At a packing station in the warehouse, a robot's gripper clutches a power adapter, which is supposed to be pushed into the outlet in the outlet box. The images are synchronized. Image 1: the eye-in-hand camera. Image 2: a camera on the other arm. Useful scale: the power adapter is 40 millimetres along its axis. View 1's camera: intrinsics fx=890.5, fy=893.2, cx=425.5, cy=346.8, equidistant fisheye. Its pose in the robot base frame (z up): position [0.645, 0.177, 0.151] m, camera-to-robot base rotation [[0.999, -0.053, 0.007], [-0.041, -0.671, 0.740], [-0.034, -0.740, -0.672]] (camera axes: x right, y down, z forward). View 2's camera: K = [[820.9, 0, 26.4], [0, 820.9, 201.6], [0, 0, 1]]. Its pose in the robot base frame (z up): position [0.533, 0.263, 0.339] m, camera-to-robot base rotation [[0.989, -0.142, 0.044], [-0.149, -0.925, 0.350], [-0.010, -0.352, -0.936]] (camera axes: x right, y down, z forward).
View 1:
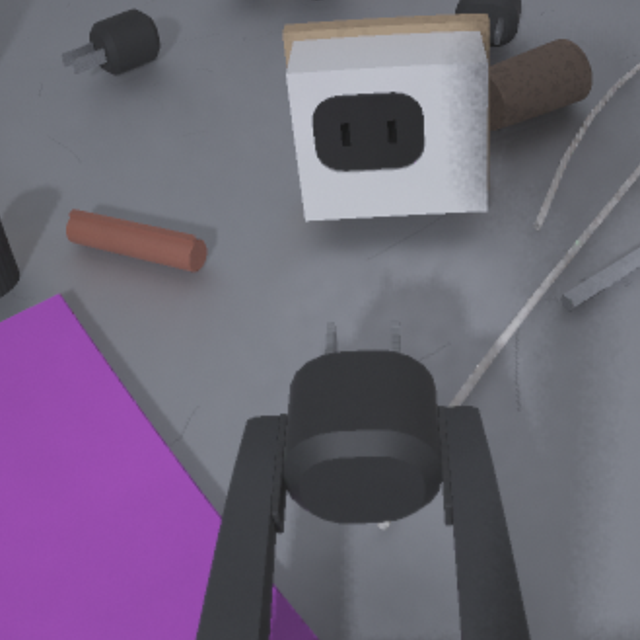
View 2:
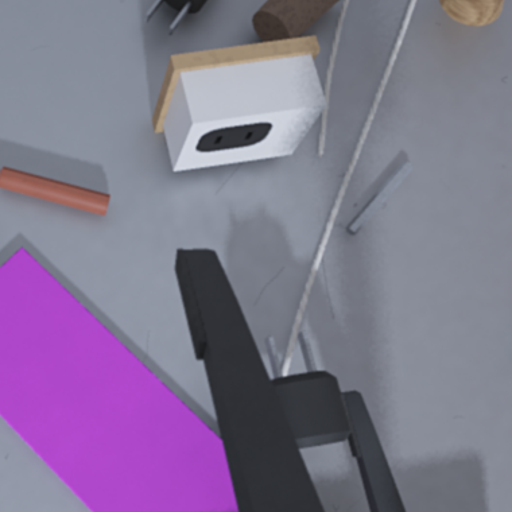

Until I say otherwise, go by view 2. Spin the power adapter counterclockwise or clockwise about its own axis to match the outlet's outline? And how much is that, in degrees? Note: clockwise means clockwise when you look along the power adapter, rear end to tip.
0°
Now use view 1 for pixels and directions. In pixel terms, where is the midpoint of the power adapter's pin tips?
[364, 331]
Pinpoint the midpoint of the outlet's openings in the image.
[368, 133]
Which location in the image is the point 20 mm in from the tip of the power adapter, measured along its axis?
[363, 404]
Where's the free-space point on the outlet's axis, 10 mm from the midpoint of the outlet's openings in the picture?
[368, 151]
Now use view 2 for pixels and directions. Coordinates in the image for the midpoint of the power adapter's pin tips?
[284, 334]
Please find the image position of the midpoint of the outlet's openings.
[233, 137]
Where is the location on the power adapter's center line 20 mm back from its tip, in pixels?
[299, 388]
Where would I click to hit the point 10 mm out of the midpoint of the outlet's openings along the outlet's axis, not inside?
[239, 160]
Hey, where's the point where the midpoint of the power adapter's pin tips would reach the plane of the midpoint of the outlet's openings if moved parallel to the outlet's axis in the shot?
[233, 138]
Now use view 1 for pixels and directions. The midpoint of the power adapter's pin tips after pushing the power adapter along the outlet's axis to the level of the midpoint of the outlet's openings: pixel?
[368, 134]
